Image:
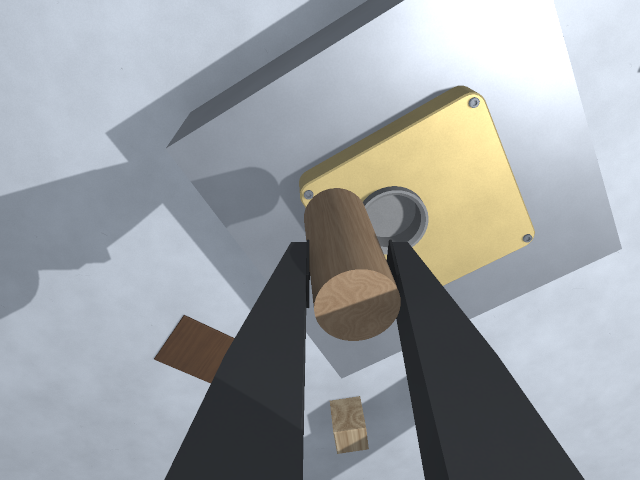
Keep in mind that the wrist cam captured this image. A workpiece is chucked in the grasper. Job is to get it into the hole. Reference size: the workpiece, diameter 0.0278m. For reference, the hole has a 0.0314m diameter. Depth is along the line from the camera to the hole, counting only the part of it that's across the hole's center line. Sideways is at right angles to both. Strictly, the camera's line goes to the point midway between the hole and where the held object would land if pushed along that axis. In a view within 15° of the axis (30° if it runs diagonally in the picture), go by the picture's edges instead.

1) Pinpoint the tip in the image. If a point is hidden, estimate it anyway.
(335, 217)
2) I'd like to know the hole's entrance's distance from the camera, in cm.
25.7 cm
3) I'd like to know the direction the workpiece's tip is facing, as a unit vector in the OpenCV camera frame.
[-0.07, -0.47, 0.88]
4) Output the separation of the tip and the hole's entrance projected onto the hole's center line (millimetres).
34.6 mm
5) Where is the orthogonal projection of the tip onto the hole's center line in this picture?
(408, 256)
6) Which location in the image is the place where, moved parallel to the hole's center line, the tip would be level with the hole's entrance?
(328, 187)
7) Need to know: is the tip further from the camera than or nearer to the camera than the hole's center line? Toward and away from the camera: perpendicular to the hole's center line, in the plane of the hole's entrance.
nearer
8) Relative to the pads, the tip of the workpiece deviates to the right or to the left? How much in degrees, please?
left, 4°
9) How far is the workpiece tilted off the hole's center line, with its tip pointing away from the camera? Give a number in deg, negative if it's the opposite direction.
+1
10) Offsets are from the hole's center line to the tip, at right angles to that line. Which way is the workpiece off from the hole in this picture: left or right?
left
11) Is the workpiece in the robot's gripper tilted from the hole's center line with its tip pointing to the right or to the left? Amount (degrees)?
left, 1°
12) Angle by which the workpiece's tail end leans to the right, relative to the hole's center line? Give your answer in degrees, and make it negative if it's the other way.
+1
